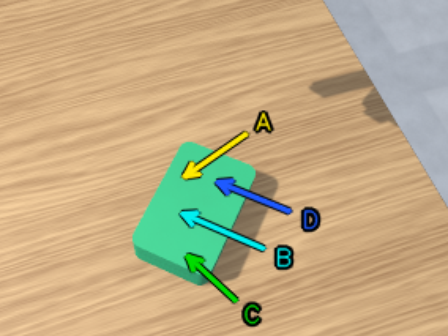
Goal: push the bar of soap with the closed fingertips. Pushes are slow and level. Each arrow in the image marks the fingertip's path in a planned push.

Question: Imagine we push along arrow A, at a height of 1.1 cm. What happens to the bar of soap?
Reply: It slides, and turns counterclockwise by about 15° (seen from above).

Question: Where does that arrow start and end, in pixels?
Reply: From (245, 134) to (185, 176)
